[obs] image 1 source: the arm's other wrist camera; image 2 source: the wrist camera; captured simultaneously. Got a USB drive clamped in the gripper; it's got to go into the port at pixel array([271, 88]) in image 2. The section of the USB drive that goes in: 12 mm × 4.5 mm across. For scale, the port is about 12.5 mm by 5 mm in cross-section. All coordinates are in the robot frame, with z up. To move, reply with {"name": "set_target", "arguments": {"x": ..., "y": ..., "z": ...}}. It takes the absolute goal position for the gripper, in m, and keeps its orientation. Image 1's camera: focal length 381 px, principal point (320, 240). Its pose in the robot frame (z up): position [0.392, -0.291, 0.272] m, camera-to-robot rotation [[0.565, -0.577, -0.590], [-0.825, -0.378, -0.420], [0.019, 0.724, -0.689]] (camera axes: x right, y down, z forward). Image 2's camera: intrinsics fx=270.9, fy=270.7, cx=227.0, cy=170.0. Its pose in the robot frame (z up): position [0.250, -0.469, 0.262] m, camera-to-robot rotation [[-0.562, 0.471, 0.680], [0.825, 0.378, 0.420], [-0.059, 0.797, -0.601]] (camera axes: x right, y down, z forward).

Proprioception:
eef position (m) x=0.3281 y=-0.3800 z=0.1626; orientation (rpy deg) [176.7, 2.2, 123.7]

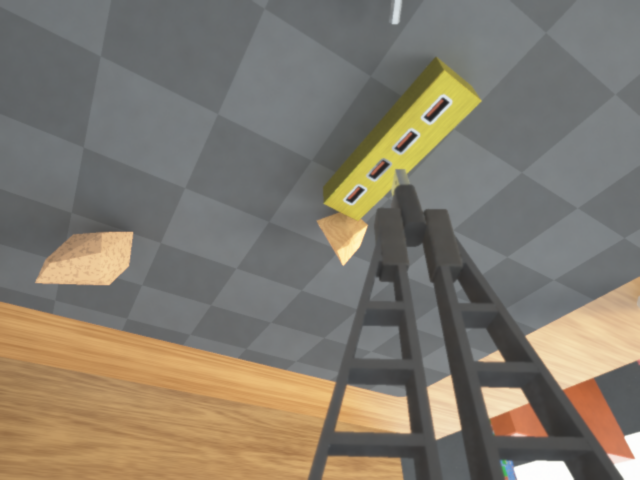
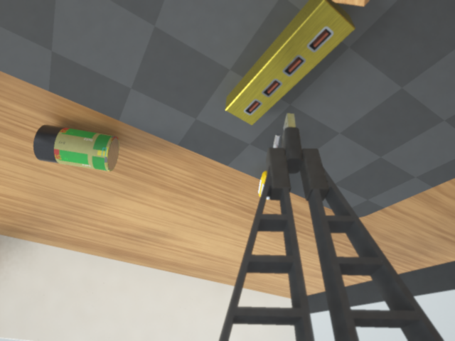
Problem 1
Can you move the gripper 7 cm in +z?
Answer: {"name": "set_target", "arguments": {"x": 0.3281, "y": -0.3800, "z": 0.2326}}
